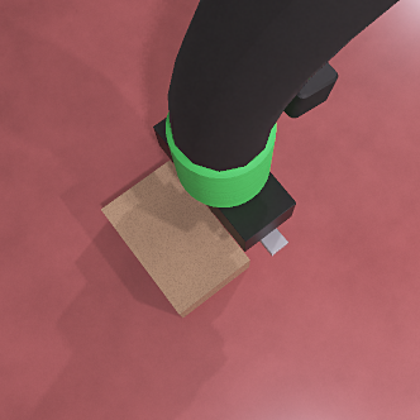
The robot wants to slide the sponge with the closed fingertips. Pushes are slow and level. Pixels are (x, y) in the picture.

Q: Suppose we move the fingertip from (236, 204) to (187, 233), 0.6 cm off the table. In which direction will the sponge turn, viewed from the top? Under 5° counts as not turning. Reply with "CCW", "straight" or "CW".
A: straight
